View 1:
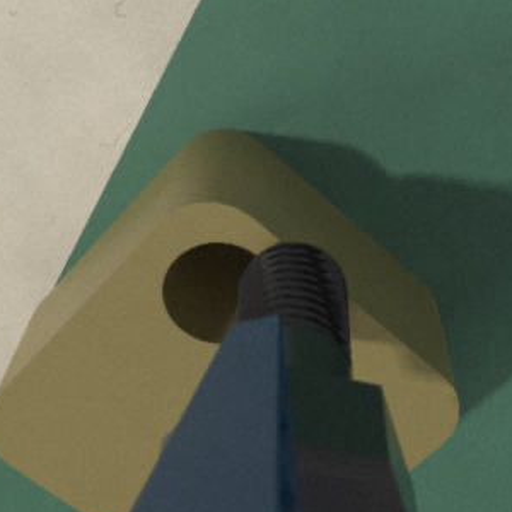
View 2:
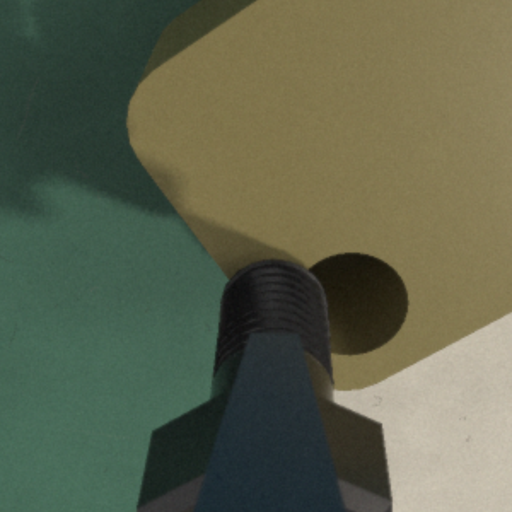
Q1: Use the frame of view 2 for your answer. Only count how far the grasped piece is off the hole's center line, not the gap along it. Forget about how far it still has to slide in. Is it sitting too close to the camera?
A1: Yes
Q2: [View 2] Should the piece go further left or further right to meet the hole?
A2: right
